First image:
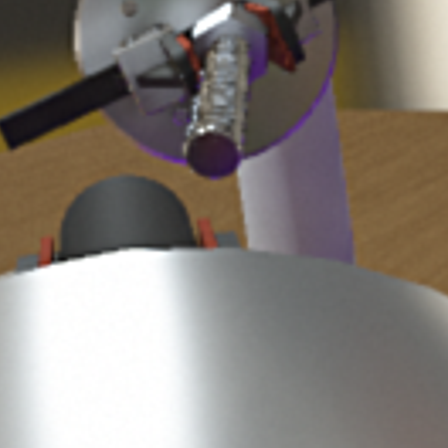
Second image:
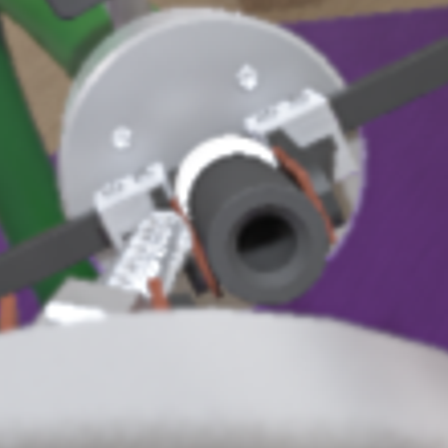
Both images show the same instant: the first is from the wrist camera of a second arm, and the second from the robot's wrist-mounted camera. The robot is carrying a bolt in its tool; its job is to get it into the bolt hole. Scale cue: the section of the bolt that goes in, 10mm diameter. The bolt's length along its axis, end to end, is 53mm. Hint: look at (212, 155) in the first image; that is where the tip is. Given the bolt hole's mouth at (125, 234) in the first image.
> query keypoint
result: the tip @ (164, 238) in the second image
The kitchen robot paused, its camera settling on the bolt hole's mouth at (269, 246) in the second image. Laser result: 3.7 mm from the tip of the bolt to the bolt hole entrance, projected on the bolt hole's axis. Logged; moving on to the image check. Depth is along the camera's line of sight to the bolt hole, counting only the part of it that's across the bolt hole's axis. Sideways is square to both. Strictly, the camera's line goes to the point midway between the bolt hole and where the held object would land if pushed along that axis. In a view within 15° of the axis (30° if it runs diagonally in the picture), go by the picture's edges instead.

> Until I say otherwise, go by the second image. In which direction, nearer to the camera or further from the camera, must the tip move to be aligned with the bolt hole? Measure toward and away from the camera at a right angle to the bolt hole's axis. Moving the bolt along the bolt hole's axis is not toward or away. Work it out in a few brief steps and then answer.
The second image: tip at (164, 238), bolt hole at (269, 246)
The first image: tip at (212, 155), bolt hole at (125, 234)
Let g be the gap along the axis, d the offset away from the second image's camera, and s the offset to the right in the second image
s ≈ -15.3 mm
In the second image it looks -11.0 mm out along the axis: 0.35 g + 0.93 d + 0.13 s = -11.0
In the first image it looks 11.1 mm out along the axis: 0.49 g - 0.87 d + 0.03 s = 11.1
Solving: g = 3.8 mm, d = -11.1 mm
So: further

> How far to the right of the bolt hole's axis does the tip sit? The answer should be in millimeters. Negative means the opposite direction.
-15.3

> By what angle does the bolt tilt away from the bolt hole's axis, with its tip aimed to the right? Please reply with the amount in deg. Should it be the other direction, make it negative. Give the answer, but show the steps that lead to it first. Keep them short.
Tip at (164, 238)
30 mm back along its center line: (124, 303)
If it were straight, that would be at (184, 300)
The difference has a component of 54.9 px to the left
At about 7.3 px/mm, that's 54.9 / 7.3 = 7.5 mm
Its tail end leans asin(7.5 / 30) = 14° that way, so its tip points to the right
So: 14
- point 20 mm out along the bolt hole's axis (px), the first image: (120, 182)
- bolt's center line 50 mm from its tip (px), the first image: (231, 44)
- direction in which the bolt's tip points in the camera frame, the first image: [-0.17, 0.37, -0.91]
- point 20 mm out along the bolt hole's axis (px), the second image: (296, 284)
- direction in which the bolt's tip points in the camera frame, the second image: [0.22, -0.13, 0.97]
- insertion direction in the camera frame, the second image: [-0.05, -0.11, 0.99]
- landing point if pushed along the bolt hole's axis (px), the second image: (162, 232)
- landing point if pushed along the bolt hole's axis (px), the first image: (216, 164)

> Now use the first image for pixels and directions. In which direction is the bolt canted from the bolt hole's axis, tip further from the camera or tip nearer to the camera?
further

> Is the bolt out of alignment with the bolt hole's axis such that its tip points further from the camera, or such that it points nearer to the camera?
further
